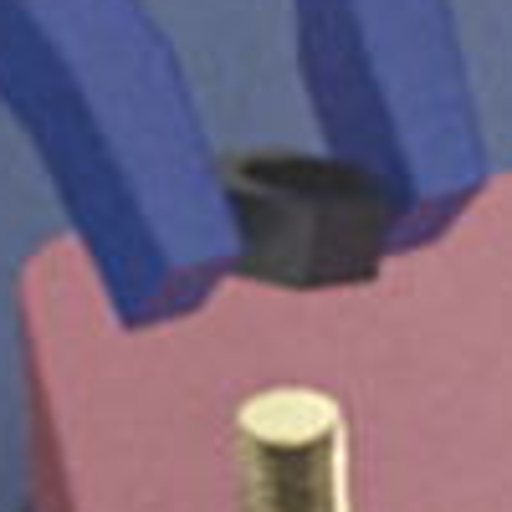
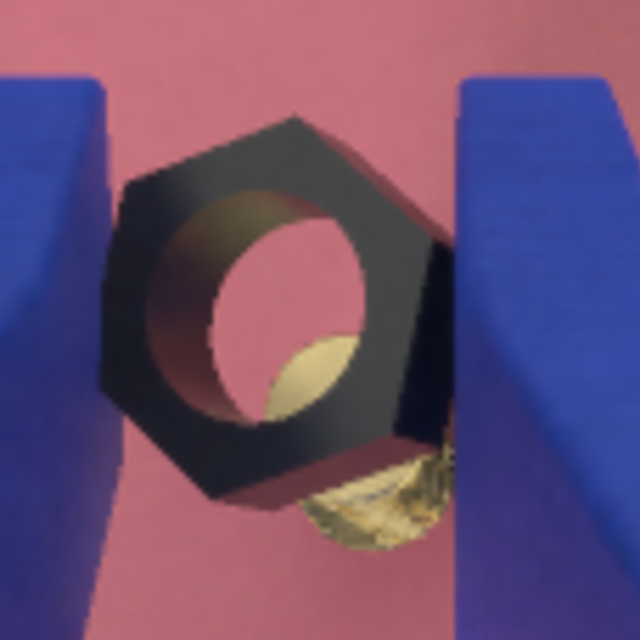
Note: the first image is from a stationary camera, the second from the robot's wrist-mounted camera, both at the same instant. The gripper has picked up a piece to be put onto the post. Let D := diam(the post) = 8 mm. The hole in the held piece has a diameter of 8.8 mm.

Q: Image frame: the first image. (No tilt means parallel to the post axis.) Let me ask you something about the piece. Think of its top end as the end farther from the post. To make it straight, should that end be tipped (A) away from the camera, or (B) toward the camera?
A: B
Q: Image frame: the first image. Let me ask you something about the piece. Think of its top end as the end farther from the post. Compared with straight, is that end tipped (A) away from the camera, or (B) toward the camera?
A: A
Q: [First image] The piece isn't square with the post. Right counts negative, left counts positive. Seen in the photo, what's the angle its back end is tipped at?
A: -10°
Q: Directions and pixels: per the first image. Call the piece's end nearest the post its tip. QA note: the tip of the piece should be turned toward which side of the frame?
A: Right
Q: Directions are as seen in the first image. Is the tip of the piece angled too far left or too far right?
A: Too far left
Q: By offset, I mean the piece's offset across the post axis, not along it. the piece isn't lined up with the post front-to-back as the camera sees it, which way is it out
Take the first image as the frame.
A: forward, toward the camera
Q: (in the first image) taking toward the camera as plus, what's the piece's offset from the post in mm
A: +1 mm
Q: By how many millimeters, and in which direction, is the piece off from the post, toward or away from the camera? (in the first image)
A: 1 mm toward the camera
